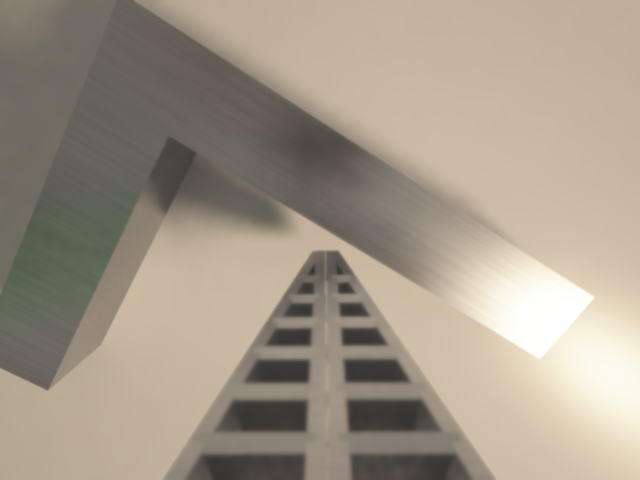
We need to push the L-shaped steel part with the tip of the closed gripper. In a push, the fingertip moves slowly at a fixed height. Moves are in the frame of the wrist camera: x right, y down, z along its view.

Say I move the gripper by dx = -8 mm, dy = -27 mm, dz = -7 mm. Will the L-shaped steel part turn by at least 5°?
Yes.
